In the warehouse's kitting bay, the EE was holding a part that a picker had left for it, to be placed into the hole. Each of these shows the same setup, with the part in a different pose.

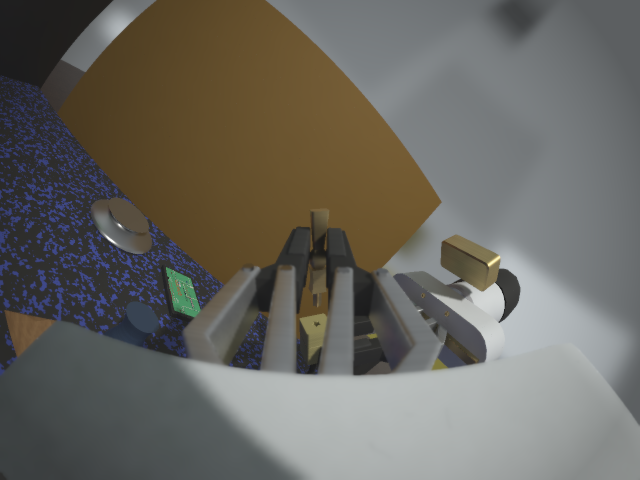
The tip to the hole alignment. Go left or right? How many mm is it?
0 mm

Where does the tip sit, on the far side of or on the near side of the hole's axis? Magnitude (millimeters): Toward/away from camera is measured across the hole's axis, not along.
0 mm

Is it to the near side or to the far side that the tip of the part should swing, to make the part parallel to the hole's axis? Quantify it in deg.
0°
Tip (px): [316, 305]
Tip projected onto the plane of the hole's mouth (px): [316, 323]
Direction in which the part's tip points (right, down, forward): [-0.03, 0.94, 0.35]

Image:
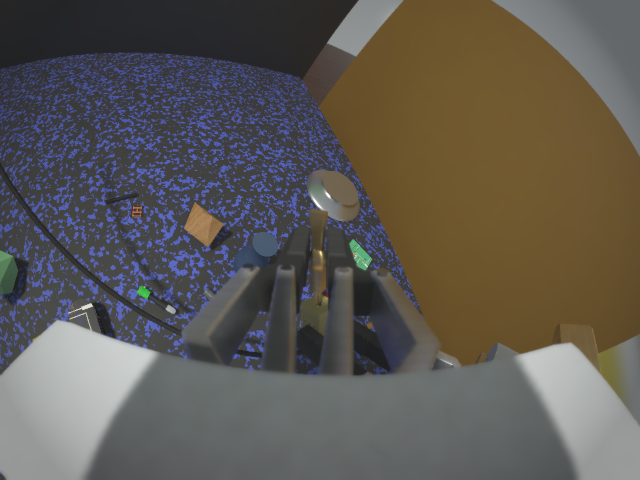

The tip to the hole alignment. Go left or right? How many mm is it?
Right, 1 mm

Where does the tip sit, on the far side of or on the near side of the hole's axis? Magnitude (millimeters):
Near side, 4 mm

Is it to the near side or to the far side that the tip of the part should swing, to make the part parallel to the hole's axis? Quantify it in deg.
Near side, 5°
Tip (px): [317, 302]
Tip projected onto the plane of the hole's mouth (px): [317, 306]
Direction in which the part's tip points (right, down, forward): [-0.01, 0.90, 0.43]
